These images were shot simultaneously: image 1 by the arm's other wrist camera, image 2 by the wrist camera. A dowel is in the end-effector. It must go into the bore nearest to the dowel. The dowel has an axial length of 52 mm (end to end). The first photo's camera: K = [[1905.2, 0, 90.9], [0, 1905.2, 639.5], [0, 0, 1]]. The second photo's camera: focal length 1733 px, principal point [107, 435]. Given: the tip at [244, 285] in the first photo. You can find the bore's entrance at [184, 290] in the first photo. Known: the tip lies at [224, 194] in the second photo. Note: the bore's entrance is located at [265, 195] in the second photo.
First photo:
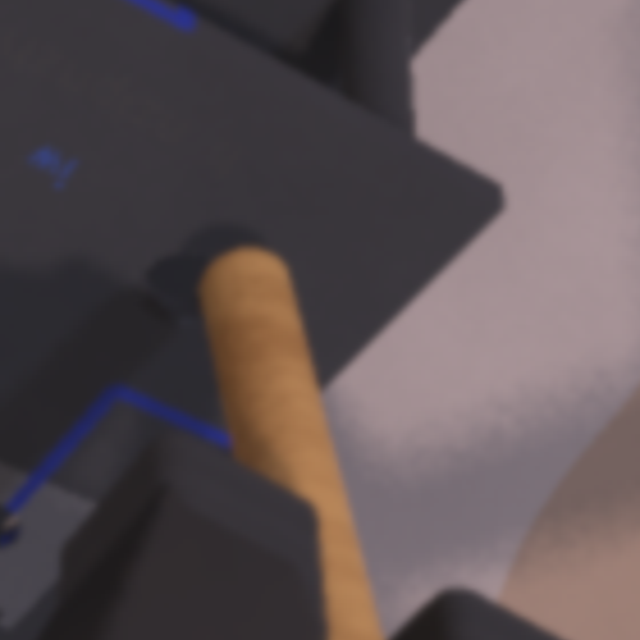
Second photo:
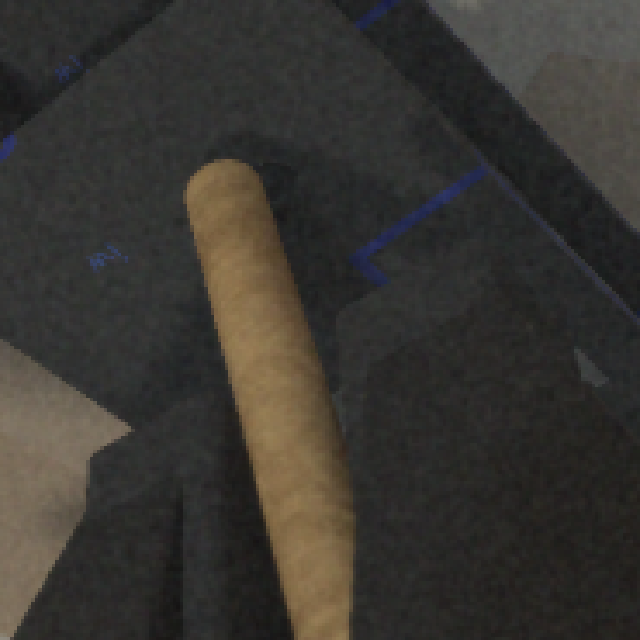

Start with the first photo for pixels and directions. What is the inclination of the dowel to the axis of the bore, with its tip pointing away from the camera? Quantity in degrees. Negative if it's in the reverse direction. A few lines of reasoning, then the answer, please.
Tip at [244, 285]
10 mm back along its center line: [268, 390]
If it were straight, that would be at [241, 401]
The difference has a component of 9.7 px toward the camera
At about 11.84 px/mm, that's 9.7 / 11.84 = 0.8 mm
Its rear end leans asin(0.8 / 10) = 5° that way, so its tip points away from the camera
Final answer: 5
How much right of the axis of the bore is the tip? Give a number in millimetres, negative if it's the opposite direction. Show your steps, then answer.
Tip at [244, 285], bore at [184, 290]
Gap along the axis ≈ 5.9 mm
Pushed straight in, it lands at [245, 223]
Its miss has a component of 58.9 px right
Scale that way ≈ 15.19 px/mm
Offset = 58.9 / 15.19 = 3.9 mm
Final answer: 3.9
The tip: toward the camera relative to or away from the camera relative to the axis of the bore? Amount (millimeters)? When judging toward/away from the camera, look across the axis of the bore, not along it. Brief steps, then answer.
The first photo: tip at [244, 285], bore at [184, 290]
The second photo: tip at [224, 194], bore at [265, 195]
Let g be the gap along the axis, d the offset away from the first photo's camera, and s the offset to the right in the first photo
s ≈ 3.9 mm
In the first photo it looks -0.4 mm out along the axis: 0.68 g + 0.73 d - 0.02 s = -0.4
In the second photo it looks -2.8 mm across the axis (right is positive): 0.84 d + 0.55 s = -2.8
Solving: g = 5.8 mm, d = -5.9 mm
Final answer: toward, 5.9 mm
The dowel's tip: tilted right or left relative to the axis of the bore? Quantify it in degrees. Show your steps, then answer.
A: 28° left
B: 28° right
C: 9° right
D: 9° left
Tip at [244, 285]
10 mm back along its center line: [268, 390]
If it were straight, that would be at [241, 401]
The difference has a component of 26.3 px right
At about 16.86 px/mm, that's 26.3 / 16.86 = 1.6 mm
Its rear end leans asin(1.6 / 10) = 9° that way, so its tip points left
Final answer: D
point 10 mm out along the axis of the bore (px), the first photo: [179, 397]
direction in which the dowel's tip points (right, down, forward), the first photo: [-0.09, -0.74, 0.66]
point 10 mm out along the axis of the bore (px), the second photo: [291, 283]
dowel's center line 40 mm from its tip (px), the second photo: [332, 569]
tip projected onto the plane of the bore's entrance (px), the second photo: [210, 143]
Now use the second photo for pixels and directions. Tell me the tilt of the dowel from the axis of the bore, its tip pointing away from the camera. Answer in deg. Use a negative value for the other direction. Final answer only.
10
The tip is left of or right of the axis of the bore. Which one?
left
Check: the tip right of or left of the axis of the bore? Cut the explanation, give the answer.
left
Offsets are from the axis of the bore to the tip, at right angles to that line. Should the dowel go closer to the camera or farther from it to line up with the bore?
Farther
